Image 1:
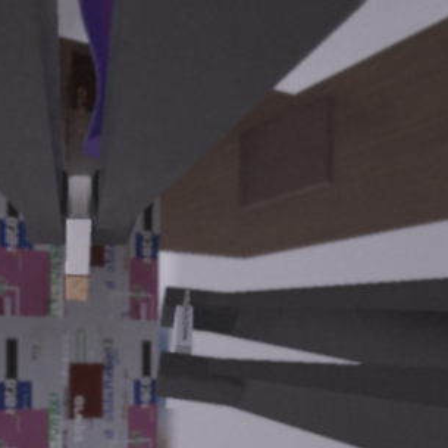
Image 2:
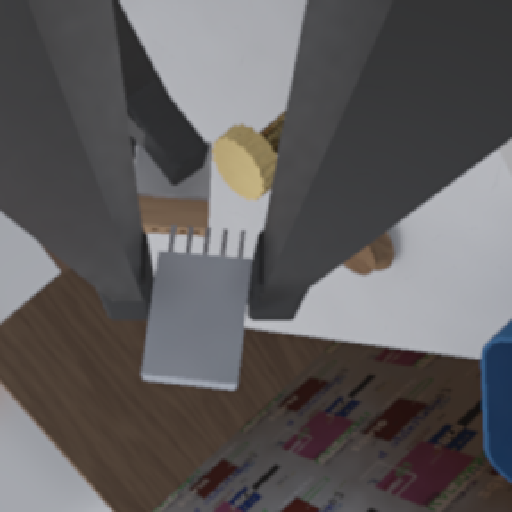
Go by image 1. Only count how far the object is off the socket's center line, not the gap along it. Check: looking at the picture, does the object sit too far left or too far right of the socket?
Too far right
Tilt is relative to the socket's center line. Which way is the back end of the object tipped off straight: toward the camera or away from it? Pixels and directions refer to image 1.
The back end is tipped toward the camera.
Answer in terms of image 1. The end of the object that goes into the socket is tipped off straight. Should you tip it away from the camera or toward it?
toward
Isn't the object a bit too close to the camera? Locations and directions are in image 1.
No
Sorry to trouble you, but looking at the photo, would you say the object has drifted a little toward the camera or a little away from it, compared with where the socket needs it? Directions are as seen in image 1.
away
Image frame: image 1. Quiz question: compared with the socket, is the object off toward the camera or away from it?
Away from it
